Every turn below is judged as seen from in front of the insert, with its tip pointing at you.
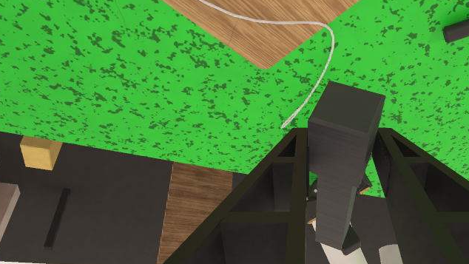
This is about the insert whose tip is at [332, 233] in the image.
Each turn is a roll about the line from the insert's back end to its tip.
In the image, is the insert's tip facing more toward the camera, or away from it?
Away
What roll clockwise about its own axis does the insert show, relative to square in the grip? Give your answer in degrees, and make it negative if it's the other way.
-22
